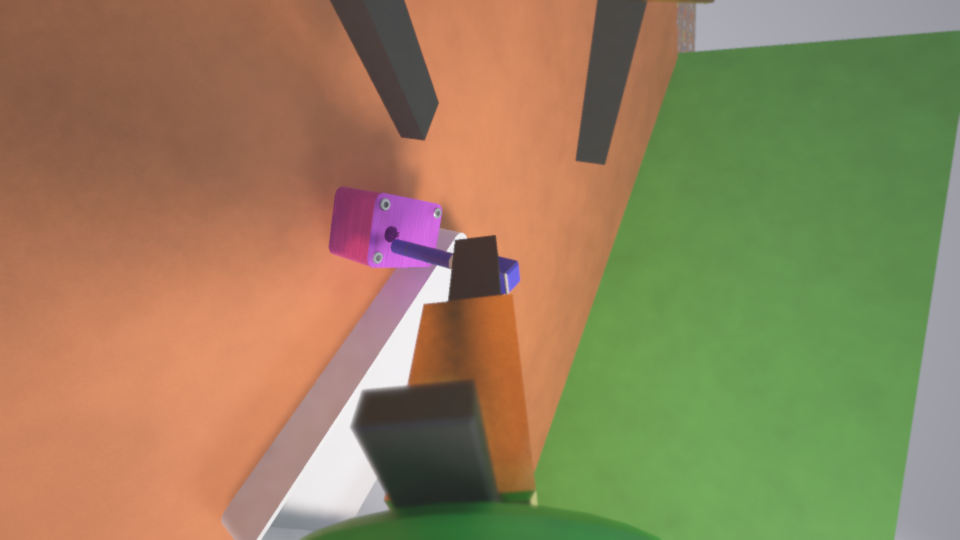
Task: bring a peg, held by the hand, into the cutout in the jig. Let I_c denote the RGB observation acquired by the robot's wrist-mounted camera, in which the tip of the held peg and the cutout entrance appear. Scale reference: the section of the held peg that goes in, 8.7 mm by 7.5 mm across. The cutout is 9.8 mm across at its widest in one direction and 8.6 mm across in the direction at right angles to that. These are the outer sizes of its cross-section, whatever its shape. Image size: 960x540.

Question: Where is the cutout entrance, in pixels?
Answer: (391, 234)

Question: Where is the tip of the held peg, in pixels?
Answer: (396, 246)

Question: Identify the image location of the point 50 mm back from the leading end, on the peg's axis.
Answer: (474, 267)

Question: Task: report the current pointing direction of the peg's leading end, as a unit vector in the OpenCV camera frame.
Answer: [-0.81, -0.22, 0.54]

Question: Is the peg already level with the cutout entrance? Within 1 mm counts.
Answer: No

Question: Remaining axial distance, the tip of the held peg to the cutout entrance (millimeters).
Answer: 7 mm

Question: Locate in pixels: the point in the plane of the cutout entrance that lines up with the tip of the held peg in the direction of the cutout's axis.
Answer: (386, 243)

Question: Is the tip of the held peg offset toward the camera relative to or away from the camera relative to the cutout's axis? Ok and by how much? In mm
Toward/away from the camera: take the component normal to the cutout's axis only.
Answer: Toward, 1 mm

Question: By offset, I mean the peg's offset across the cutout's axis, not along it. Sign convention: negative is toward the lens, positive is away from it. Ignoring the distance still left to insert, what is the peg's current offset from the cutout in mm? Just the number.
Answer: -1

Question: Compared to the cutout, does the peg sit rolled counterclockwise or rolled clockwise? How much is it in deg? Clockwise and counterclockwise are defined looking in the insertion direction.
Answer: Counterclockwise, 31 deg

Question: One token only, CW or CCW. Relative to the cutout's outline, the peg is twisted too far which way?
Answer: CCW

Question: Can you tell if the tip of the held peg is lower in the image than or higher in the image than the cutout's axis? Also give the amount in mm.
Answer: Lower, 5 mm

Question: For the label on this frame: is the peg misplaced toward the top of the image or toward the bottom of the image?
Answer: Bottom

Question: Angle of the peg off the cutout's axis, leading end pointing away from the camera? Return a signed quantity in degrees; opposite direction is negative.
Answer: 0
